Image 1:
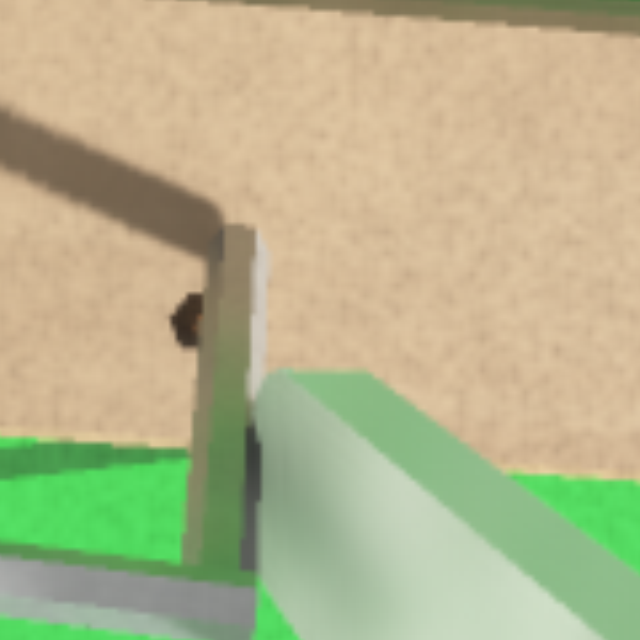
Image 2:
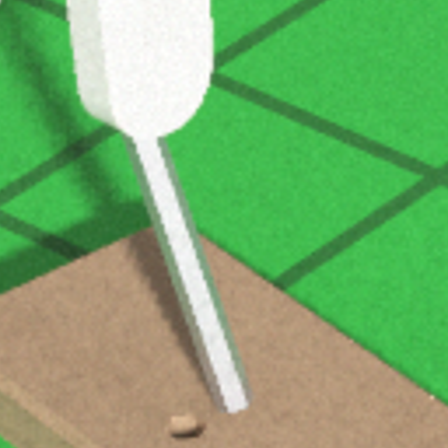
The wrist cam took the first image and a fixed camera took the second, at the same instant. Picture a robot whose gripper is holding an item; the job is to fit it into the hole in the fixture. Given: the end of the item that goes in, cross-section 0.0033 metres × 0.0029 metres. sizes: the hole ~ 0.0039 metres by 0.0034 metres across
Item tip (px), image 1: (238, 248)
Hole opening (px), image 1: (201, 321)
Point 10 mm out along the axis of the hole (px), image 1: (260, 379)
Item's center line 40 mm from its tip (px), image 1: (220, 530)
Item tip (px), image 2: (236, 406)
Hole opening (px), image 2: (185, 427)
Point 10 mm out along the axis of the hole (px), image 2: (177, 329)
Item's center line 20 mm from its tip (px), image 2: (163, 193)
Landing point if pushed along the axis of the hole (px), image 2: (237, 411)
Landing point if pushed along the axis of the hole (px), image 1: (235, 245)

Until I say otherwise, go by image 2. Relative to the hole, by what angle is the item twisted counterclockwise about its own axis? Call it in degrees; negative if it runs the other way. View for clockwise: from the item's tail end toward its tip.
4

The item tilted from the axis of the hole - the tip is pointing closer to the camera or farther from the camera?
Closer

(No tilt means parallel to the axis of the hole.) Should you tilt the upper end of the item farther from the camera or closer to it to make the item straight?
closer

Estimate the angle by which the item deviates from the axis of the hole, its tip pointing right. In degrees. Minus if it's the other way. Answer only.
14

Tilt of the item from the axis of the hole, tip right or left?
Right

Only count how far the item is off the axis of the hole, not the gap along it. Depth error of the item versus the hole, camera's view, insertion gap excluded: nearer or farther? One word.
farther

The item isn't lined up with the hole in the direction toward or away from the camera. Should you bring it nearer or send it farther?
Nearer

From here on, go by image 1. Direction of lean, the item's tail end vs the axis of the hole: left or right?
Left

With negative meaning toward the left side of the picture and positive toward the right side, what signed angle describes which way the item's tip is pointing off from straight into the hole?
+19°

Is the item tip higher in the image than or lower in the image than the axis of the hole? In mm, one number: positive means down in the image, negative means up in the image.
-5

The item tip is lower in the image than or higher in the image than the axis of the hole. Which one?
Higher
